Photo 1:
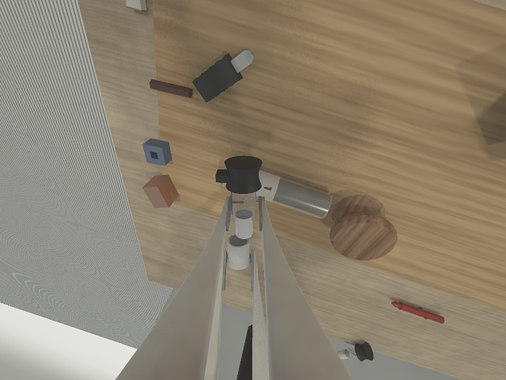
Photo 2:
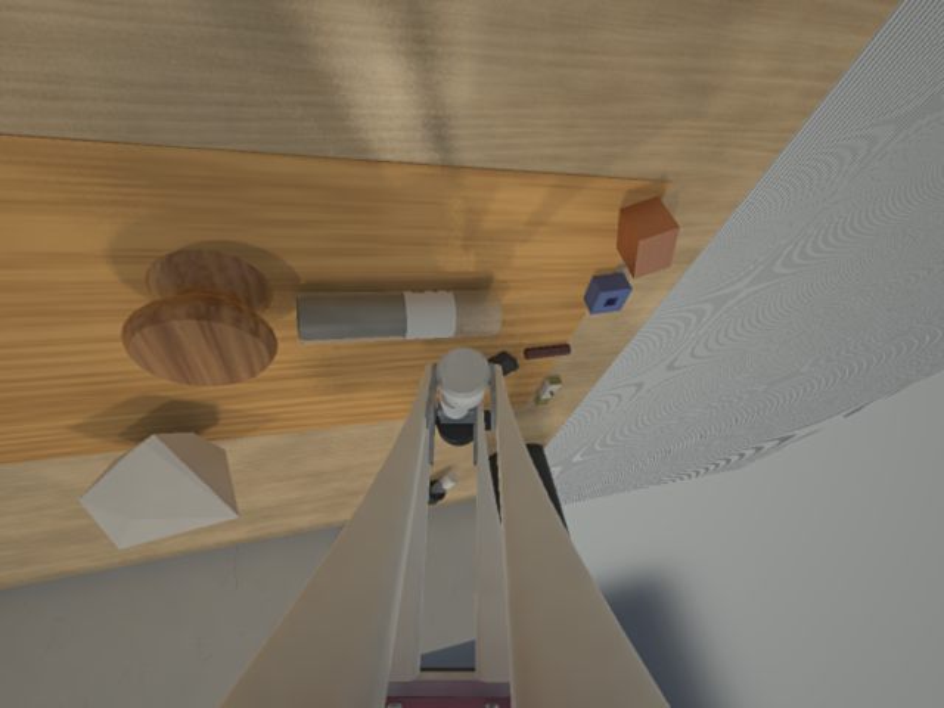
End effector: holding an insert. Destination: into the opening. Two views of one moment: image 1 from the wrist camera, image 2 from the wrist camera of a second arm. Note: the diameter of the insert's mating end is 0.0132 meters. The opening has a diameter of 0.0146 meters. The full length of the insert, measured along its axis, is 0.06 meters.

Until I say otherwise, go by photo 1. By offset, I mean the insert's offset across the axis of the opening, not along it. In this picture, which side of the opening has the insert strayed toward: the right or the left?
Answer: It has strayed toward the right.

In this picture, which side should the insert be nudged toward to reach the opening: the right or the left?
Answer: It should be nudged toward the left.

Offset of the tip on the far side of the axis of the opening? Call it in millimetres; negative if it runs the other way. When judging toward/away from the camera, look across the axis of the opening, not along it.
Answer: -1
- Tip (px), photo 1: (244, 233)
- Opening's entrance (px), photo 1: (238, 239)
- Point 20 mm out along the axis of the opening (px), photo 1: (237, 219)
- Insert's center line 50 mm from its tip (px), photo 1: (243, 175)
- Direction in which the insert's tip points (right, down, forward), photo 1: [-0.02, 0.88, 0.47]
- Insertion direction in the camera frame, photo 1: [-0.02, 0.88, 0.47]
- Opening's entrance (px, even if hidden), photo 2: (464, 389)
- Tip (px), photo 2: (454, 394)
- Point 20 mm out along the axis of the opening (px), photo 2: (465, 402)
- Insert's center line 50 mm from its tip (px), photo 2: (458, 420)
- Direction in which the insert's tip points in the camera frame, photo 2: [0.01, -0.37, -0.93]
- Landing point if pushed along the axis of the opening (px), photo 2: (453, 390)
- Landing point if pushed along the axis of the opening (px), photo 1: (244, 240)

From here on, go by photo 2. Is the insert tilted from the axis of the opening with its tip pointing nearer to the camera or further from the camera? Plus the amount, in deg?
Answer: 0°
